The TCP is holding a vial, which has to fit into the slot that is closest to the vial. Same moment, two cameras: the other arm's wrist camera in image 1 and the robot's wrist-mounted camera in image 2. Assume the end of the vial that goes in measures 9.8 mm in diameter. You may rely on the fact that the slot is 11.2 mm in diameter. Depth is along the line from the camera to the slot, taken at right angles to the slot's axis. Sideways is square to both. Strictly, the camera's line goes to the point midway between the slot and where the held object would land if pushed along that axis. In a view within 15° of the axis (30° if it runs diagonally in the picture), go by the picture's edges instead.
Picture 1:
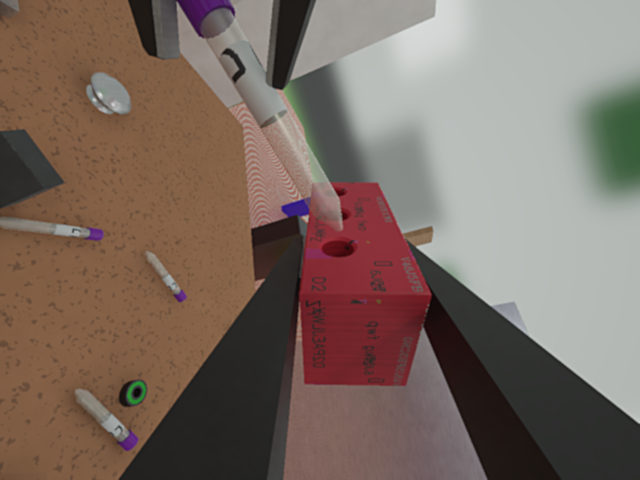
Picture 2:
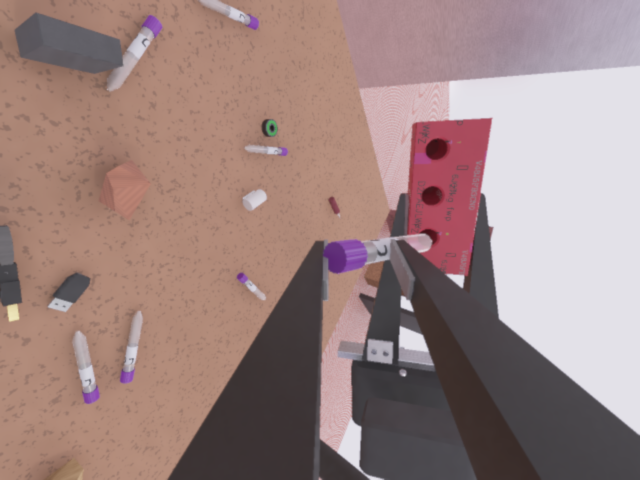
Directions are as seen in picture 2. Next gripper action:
Swing the vial's rear end 25° to the right and 24° away from the viewer, pivoting on its tip. Move the vial 1 mm to the left. Then slide it straight in.
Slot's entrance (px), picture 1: [337, 246]
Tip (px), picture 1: [339, 230]
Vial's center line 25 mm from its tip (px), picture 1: [300, 163]
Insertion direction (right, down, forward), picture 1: [0.00, 0.85, 0.52]
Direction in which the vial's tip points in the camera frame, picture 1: [0.51, 0.82, 0.25]
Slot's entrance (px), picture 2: [427, 238]
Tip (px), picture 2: [429, 241]
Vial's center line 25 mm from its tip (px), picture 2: [408, 245]
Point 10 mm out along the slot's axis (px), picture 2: [429, 244]
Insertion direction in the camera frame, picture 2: [0.26, -0.35, 0.90]
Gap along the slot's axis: 6 mm
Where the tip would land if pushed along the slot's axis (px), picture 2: [428, 237]
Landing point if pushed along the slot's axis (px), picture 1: [339, 245]
